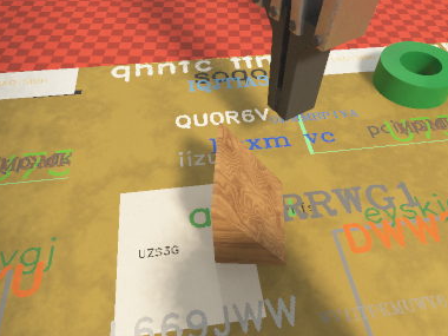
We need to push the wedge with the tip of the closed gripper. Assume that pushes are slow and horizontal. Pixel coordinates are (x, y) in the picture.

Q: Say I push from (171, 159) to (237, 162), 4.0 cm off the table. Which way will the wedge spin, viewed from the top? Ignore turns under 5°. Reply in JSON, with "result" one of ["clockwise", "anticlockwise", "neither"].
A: {"result": "clockwise"}
